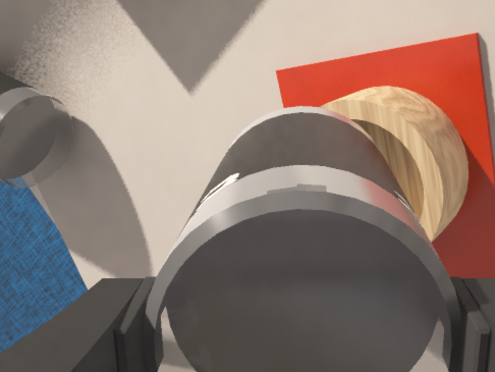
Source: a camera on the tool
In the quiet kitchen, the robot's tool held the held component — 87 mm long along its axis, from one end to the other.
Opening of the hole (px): (356, 189)
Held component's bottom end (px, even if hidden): (304, 191)
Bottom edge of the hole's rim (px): (355, 254)
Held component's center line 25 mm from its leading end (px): (304, 219)
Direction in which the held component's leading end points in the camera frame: [-0.02, -0.32, 0.95]

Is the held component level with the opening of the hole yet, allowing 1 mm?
No
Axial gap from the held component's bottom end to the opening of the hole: 45.7 mm
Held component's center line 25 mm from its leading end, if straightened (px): (252, 221)
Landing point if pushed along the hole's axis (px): (373, 151)

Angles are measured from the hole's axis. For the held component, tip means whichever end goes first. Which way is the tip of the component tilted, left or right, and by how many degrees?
Left, 30 degrees

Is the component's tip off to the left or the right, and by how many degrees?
The left, 30°

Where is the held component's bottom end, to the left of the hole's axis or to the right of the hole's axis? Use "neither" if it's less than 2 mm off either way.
Right

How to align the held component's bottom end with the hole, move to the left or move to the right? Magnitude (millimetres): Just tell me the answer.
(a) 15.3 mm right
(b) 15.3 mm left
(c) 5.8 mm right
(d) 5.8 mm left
d

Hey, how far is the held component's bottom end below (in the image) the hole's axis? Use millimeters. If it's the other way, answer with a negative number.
-14.3

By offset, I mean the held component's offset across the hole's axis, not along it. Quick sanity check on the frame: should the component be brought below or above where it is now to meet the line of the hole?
Below
